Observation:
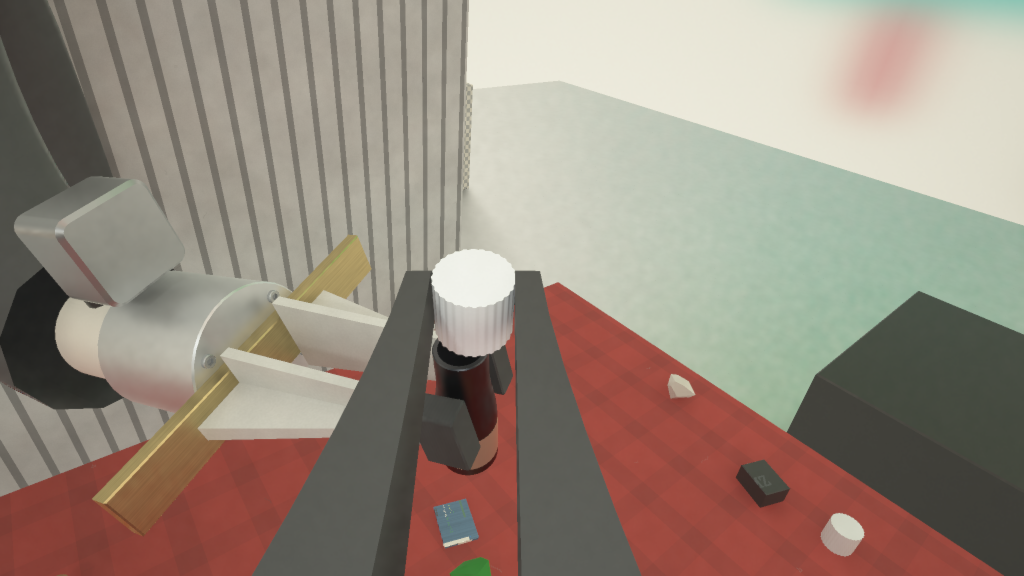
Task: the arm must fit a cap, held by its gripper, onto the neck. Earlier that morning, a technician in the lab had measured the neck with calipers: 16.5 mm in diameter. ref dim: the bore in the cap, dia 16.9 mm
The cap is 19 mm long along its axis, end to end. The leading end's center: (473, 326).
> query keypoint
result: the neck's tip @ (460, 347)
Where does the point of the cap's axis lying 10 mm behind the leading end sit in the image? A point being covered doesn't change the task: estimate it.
(473, 300)
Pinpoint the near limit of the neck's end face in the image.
(461, 370)
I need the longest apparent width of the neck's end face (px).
57
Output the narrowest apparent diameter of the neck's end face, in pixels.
43
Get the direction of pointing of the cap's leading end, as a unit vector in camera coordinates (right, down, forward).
[-0.04, 0.71, 0.70]
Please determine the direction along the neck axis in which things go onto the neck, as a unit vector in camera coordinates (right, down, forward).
[0.00, 0.73, 0.68]
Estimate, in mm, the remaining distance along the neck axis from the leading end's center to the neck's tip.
10.7 mm
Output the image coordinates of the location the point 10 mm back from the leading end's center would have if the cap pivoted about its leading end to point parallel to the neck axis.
(472, 299)
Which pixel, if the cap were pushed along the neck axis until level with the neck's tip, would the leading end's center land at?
(475, 351)
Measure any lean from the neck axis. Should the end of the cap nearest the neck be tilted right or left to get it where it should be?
right
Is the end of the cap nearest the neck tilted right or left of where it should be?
left
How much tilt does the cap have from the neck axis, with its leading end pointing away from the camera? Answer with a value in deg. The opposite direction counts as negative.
2
